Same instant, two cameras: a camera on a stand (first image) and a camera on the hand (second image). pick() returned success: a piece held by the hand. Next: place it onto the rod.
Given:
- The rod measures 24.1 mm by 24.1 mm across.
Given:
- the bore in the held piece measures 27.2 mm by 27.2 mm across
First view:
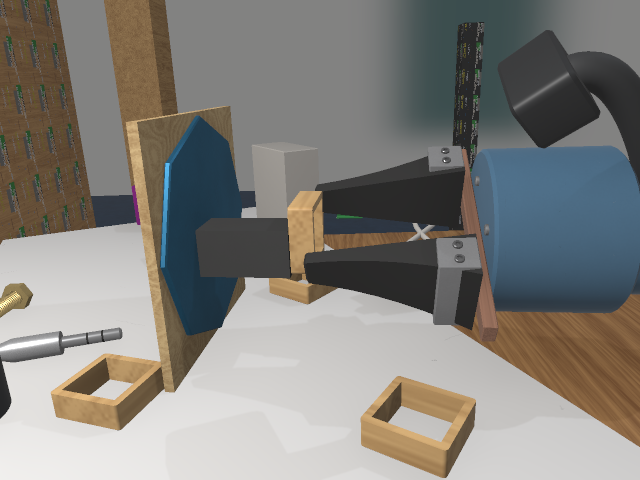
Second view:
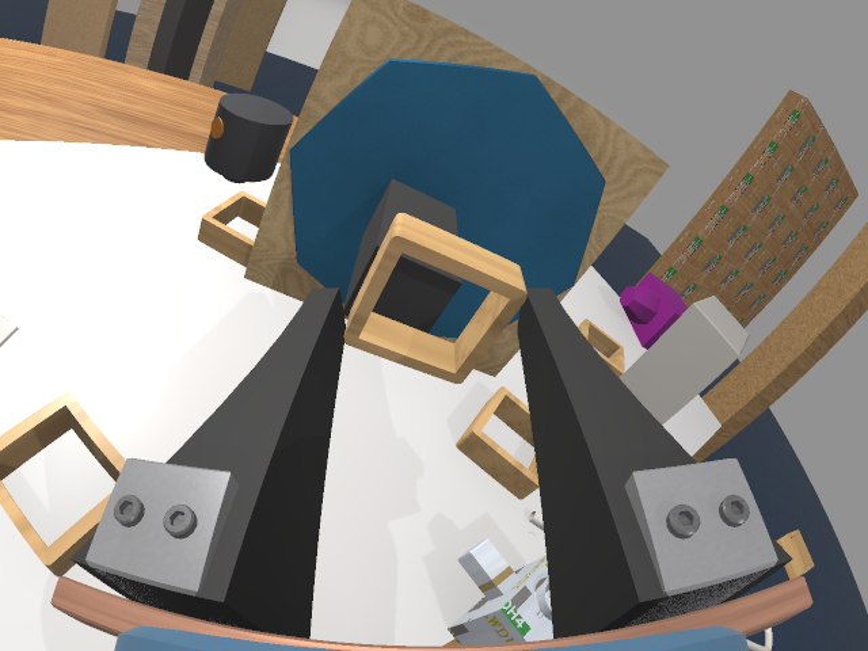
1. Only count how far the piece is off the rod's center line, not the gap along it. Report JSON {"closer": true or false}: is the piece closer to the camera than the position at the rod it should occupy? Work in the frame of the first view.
{"closer": false}

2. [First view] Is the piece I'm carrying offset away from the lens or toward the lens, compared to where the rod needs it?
It's offset away from the lens.

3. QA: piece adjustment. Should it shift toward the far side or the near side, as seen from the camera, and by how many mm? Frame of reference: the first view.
Near side, 3.8 mm

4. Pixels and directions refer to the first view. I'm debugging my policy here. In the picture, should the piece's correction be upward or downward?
Downward

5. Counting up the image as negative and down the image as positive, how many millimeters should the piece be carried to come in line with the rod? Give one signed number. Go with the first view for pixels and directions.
+8.2 mm
